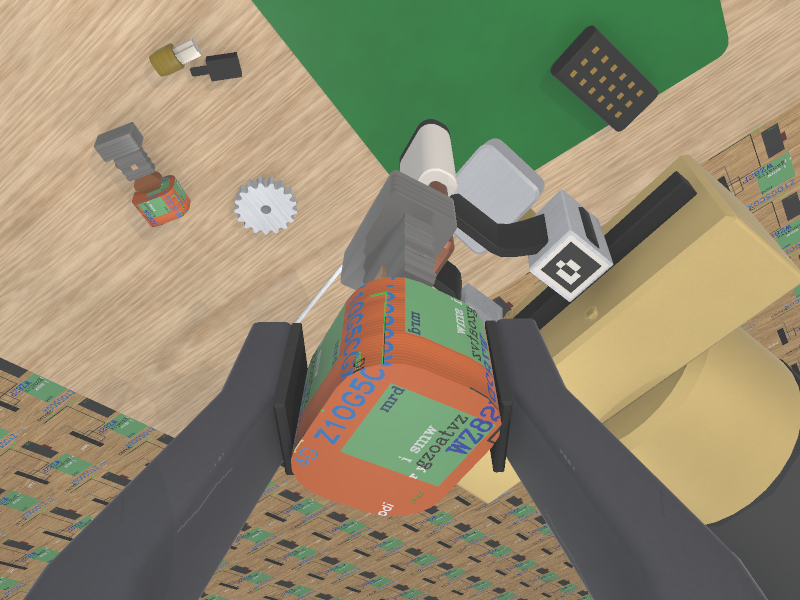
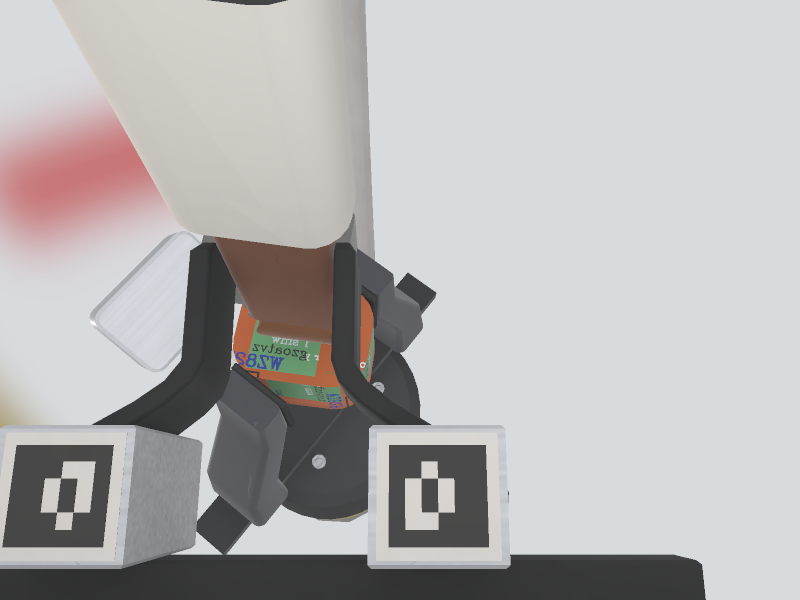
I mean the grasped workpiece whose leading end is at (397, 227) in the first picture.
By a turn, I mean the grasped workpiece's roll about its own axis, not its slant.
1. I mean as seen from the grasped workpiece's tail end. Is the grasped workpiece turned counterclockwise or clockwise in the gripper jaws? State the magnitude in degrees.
30° clockwise
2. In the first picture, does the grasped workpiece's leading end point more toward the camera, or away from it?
away
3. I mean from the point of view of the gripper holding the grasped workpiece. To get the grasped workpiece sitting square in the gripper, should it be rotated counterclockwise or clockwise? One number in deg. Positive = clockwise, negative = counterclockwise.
-30
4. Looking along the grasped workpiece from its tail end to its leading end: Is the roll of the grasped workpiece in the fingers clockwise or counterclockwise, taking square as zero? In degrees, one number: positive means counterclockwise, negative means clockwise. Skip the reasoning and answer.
-30
